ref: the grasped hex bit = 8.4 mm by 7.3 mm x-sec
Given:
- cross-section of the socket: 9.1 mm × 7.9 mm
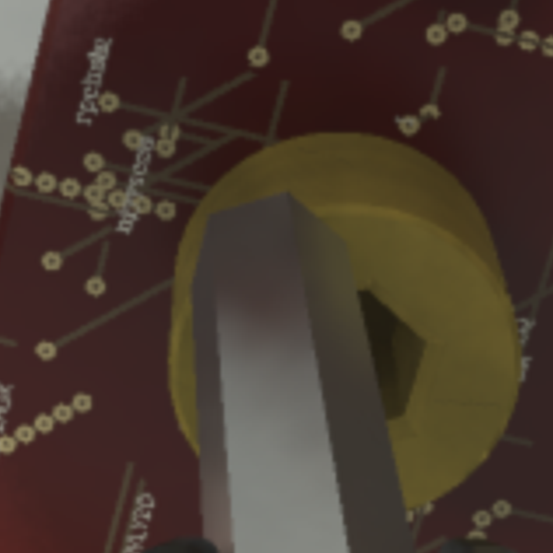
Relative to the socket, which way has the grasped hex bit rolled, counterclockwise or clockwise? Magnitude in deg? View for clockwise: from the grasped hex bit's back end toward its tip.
counterclockwise, 1°

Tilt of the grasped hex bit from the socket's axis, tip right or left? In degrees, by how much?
left, 2°

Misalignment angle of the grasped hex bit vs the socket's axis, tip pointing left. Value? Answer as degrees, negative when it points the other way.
2

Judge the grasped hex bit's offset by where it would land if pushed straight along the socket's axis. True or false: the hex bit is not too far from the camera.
True
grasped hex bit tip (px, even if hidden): (267, 259)
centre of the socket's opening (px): (346, 371)
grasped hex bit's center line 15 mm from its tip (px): (286, 400)
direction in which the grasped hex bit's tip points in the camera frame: [-0.09, -0.31, 0.95]

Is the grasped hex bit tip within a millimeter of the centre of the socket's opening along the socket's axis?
yes
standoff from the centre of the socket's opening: 0.3 mm
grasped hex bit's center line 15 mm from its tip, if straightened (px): (272, 395)
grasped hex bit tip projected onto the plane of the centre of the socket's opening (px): (267, 257)
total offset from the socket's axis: 7.9 mm
